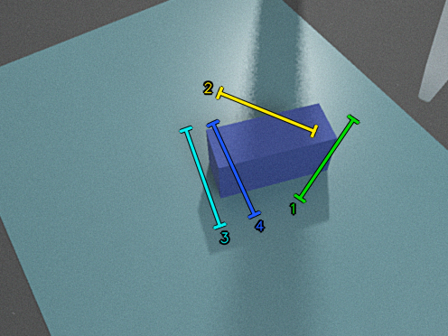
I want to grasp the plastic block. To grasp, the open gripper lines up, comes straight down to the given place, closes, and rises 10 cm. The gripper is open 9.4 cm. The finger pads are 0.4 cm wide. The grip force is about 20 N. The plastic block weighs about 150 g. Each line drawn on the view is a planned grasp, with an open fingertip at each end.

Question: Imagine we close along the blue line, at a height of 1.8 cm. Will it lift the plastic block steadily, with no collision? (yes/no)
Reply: yes
